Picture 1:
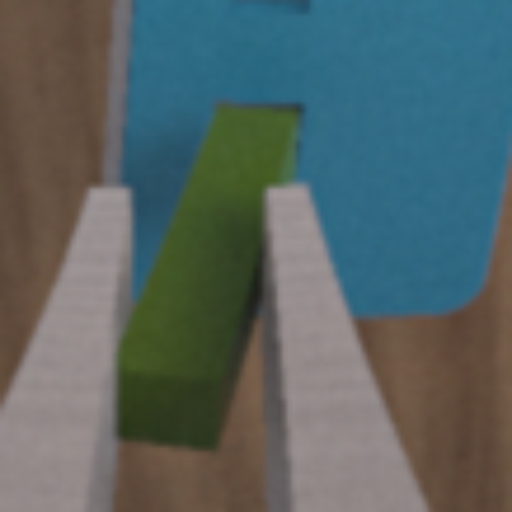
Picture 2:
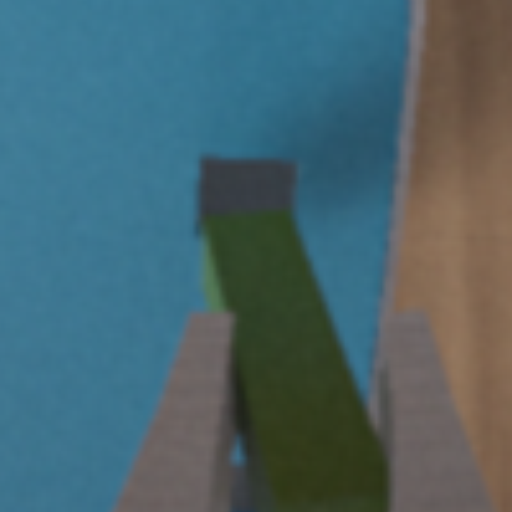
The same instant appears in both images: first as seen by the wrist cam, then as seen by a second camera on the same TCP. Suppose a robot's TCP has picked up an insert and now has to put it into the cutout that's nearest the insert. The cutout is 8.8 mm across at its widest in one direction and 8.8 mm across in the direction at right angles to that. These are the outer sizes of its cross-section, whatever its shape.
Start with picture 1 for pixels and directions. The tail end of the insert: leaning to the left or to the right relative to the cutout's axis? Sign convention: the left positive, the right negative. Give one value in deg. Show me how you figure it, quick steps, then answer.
Tip at (256,141)
30 mm back along its center line: (192,331)
If it were straight, that would be at (255,334)
The difference has a component of 63.5 px to the left
At about 13.47 px/mm, that's 63.5 / 13.47 = 4.7 mm
Its tail end leans asin(4.7 / 30) = 9° that way, so its tip points to the right
=> 9
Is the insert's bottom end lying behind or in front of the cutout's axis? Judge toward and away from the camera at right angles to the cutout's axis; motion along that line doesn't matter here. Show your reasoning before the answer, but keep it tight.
Picture 1: tip at (256,141), cutout at (255,139)
Picture 2: tip at (246,248), cutout at (246,199)
Let g be the gap along the axis, d the offset away from picture 1's camera, and s the offset to the right in picture 1
s ≈ 0.0 mm
In picture 1 it looks 0.2 mm out along the axis: 0.53 g + 0.85 d = 0.2
In picture 2 it looks 4.5 mm out along the axis: 0.49 g - 0.87 d + 0.05 s = 4.5
Solving: g = 4.6 mm, d = -2.6 mm
=> in front
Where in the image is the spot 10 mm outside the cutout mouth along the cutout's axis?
(256,192)
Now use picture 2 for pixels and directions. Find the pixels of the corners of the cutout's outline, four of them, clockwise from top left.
(199,156), (299,160), (292,241), (194,237)
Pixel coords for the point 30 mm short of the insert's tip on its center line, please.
(308,452)
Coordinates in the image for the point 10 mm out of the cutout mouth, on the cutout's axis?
(244,255)
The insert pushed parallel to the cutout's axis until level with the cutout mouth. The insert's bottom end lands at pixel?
(247,223)
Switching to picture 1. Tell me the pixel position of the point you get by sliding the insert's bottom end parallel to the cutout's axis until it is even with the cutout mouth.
(256,118)
